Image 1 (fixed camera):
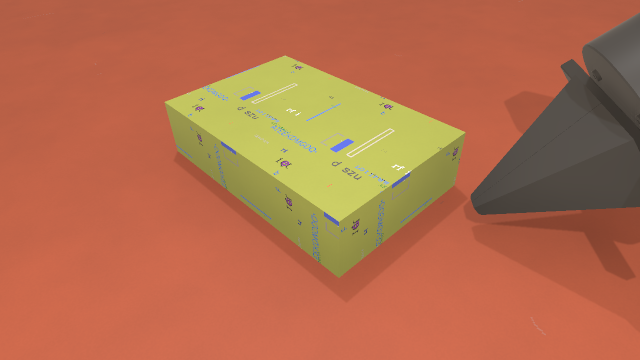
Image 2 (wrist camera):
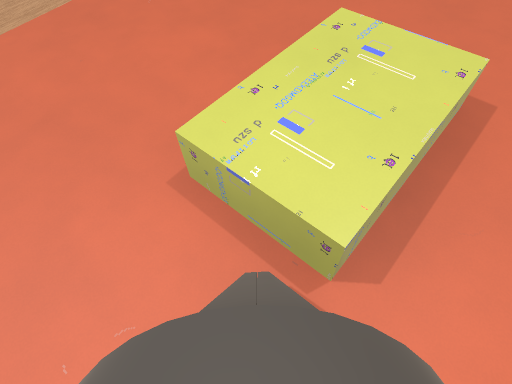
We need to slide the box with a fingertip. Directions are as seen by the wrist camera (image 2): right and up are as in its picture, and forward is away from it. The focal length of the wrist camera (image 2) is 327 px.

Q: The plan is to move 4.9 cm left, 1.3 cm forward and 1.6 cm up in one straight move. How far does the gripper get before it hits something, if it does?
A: All the way

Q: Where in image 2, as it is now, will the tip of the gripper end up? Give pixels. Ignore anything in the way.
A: (139, 229)

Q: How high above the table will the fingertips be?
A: 1.2 cm

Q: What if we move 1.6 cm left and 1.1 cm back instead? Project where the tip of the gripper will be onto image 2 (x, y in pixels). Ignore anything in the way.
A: (208, 285)

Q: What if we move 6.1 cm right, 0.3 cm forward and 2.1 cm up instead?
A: (417, 220)
